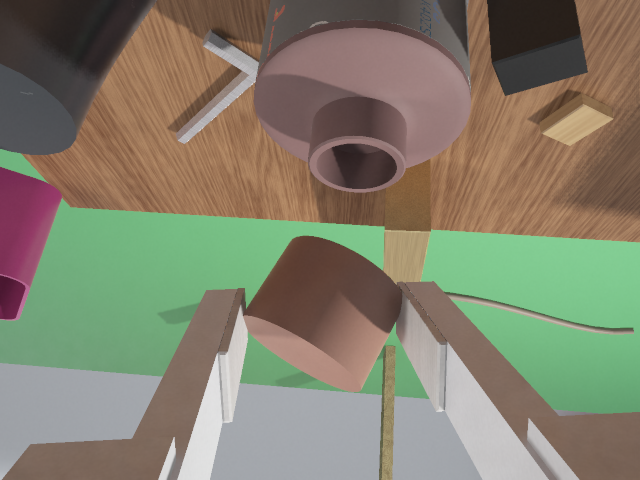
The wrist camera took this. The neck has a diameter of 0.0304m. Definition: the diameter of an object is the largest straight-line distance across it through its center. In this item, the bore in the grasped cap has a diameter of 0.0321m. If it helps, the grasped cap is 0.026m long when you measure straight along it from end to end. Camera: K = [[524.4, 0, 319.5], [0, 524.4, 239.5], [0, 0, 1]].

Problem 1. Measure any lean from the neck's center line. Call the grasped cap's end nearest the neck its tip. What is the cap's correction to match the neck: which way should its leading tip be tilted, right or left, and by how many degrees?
Left, 24 degrees

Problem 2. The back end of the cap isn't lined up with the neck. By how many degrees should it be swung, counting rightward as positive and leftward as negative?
+24°

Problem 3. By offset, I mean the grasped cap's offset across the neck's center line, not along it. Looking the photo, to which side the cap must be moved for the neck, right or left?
Right

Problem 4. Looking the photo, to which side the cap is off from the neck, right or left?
Left

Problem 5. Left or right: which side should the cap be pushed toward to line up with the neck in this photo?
right
